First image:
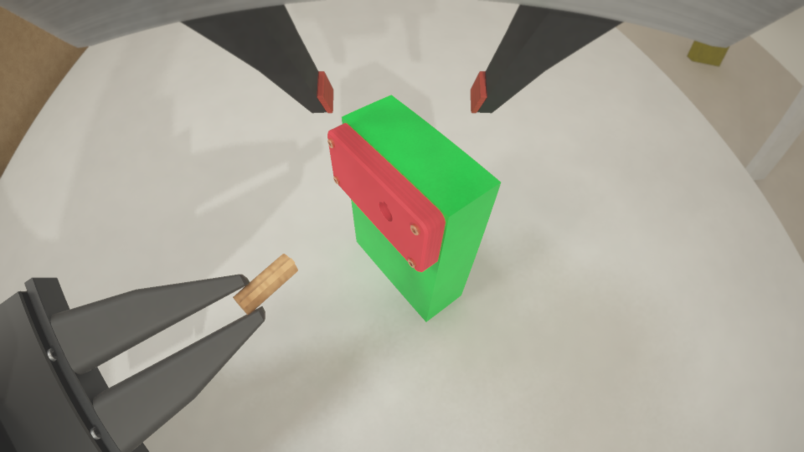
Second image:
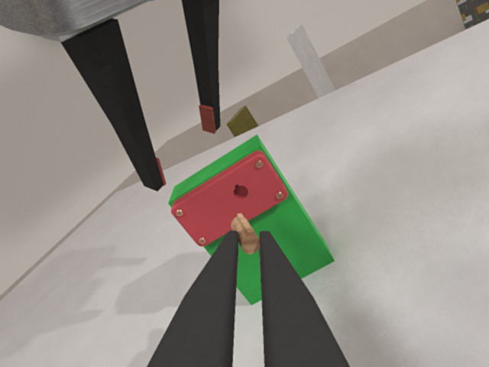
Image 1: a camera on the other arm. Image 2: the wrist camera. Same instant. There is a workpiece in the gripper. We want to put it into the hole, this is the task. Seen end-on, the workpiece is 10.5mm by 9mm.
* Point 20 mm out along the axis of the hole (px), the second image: (242, 206)
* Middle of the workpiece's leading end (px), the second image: (239, 224)
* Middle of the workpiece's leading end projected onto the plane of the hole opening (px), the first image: (384, 206)
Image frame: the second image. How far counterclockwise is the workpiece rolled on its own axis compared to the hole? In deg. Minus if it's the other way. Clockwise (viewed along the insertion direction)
-32
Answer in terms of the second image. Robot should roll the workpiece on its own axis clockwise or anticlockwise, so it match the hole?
anticlockwise
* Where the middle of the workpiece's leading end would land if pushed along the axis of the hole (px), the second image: (237, 189)
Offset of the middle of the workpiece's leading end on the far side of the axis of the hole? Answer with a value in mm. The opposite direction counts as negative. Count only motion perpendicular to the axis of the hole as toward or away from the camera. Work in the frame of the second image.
-2.5
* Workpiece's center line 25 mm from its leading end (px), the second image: (250, 243)
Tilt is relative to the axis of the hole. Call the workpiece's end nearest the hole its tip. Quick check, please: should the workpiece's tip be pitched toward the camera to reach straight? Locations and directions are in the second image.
Yes
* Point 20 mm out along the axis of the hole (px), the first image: (346, 235)
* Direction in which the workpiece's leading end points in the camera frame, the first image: [0.63, -0.60, 0.49]
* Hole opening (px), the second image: (240, 192)
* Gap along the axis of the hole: 45.5 mm
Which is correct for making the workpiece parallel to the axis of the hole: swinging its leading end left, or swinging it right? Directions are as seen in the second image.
Right
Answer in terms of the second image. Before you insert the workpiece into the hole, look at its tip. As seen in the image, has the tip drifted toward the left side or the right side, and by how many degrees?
The left side, 10 degrees
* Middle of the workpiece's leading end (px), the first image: (290, 262)
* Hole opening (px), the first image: (385, 211)
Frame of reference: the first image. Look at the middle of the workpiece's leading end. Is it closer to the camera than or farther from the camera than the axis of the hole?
Closer
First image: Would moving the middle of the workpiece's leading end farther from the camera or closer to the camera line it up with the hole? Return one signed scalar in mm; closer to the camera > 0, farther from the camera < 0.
-2.3
